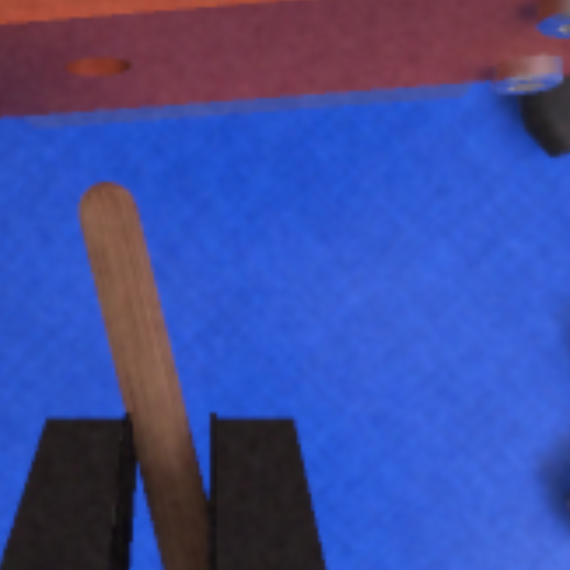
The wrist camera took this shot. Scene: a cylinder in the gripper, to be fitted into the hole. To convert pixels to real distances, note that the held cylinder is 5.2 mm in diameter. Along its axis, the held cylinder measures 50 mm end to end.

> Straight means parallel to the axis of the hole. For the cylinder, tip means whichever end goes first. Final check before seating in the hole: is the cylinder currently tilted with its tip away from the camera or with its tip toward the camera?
It is tilted with its tip 11° away from the camera.

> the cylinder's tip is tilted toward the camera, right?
no

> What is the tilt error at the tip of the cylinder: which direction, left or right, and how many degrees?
Left, 9°
